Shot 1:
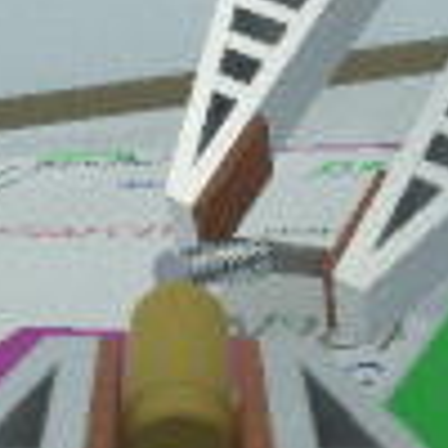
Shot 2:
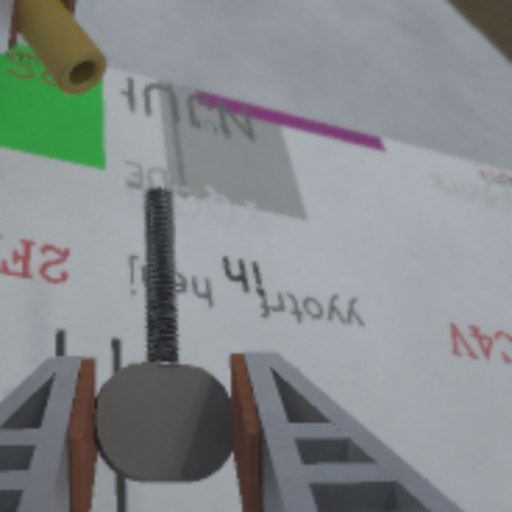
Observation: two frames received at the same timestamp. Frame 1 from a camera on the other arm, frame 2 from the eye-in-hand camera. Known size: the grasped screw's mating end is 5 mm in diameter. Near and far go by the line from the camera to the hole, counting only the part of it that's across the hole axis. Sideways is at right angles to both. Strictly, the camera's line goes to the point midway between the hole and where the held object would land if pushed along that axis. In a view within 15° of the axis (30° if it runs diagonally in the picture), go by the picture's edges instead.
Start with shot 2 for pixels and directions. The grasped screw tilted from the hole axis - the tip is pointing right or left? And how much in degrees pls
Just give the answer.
32.5° right
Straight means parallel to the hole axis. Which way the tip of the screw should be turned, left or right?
It should be turned to the left.
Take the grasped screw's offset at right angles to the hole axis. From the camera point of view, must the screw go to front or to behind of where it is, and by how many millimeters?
To front, 4.9 mm
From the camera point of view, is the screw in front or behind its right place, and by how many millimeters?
Behind, 4.9 mm
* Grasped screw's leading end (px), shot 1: [169, 271]
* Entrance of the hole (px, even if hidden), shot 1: [179, 329]
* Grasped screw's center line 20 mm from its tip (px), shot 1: [237, 261]
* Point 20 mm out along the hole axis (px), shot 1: [179, 246]
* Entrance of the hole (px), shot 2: [84, 74]
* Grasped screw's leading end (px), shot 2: [158, 192]
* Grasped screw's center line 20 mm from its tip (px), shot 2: [161, 320]
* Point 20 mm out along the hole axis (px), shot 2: [141, 149]
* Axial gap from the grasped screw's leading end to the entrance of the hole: 25.2 mm
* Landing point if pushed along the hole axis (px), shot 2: [85, 94]
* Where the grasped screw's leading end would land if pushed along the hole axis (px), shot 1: [167, 380]
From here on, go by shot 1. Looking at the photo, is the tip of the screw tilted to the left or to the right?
To the left.
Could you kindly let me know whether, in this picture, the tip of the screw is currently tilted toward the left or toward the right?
The tip is tilted toward the left.
